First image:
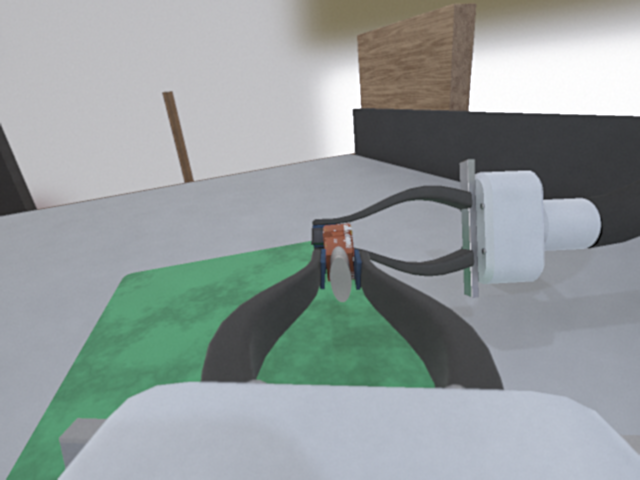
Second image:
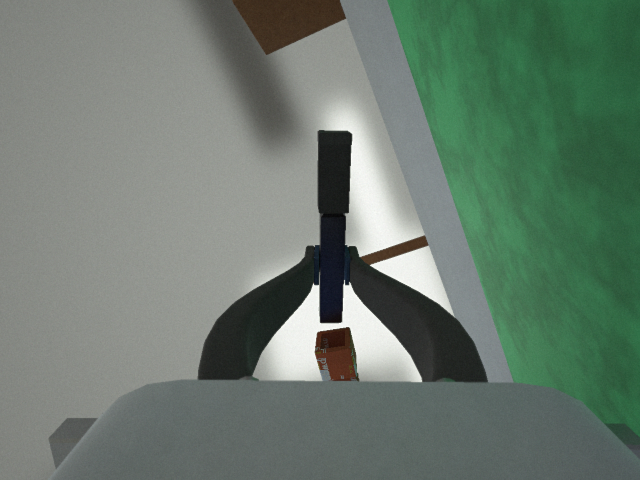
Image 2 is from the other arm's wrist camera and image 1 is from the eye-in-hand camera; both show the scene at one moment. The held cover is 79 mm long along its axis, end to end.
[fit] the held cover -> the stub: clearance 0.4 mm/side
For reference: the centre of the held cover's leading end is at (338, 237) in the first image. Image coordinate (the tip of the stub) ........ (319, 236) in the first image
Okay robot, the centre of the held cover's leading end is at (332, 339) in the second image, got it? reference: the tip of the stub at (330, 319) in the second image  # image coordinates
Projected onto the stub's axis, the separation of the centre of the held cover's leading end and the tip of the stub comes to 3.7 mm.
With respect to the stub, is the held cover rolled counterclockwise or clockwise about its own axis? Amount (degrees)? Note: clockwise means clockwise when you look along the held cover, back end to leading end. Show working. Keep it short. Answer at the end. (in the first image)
Across its leading end, its midline runs from (324, 239) to (351, 236)
Matched to the stub, that would run from (324, 237) to (352, 237)
So it's rolled about 6° counterclockwise
Answer: 6° counterclockwise
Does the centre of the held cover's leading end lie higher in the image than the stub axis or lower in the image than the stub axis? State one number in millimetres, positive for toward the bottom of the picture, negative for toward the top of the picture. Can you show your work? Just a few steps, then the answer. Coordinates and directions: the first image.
Leading end at (338, 237), stub at (319, 236)
Gap along the axis ≈ 3.7 mm
Pushed straight on, it lands at (338, 237)
Its miss has a component of 1.0 px toward the bottom of the picture
Scale that way ≈ 1.46 px/mm
Offset = 1.0 / 1.46 = 0.7 mm
Answer: 0.7
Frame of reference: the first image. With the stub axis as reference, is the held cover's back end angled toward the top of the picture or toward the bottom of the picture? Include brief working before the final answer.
Leading end at (338, 237)
50 mm back along its center line: (339, 260)
If it were straight, that would be at (338, 239)
The difference has a component of 21.3 px toward the bottom of the picture
At about 1.85 px/mm, that's 21.3 / 1.85 = 11.5 mm
Its back end leans asin(11.5 / 50) = 13° that way, so its leading end points toward the top of the picture
Answer: down
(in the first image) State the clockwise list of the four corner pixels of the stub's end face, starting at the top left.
(313, 230), (325, 230), (325, 242), (313, 242)
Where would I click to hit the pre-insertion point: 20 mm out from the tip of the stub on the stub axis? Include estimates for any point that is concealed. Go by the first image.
(318, 237)
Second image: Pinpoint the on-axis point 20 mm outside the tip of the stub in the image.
(329, 349)
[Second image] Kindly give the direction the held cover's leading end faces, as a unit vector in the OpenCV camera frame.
[-0.22, -0.91, -0.35]
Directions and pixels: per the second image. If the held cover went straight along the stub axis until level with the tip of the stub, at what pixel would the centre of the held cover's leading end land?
(332, 333)
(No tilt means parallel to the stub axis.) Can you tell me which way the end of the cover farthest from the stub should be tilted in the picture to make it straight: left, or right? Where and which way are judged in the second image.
Left
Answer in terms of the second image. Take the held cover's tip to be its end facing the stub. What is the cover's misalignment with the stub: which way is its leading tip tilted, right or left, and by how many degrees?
Left, 13 degrees
